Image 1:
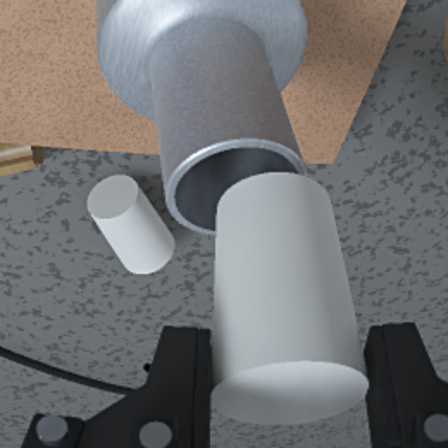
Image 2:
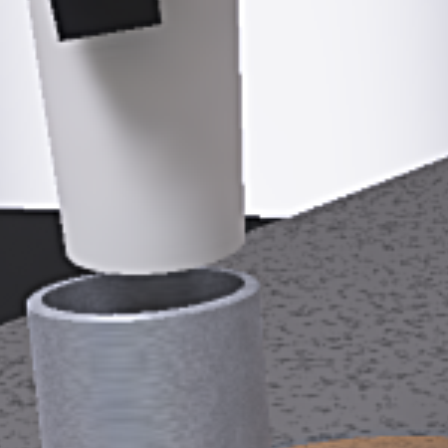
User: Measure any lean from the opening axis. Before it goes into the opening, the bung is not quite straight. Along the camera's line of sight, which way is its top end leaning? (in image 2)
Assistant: Toward the camera
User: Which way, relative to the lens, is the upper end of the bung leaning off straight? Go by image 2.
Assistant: Toward the lens
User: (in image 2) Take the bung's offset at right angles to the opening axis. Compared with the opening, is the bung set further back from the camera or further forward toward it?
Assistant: Further back
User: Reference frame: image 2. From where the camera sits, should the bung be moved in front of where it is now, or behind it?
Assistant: in front
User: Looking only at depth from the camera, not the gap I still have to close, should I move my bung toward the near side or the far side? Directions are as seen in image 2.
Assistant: Toward the near side.
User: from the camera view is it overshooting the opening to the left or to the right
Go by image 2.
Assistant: to the right
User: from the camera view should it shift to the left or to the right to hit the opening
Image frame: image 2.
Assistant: to the left
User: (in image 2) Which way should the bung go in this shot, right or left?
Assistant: It should go left.
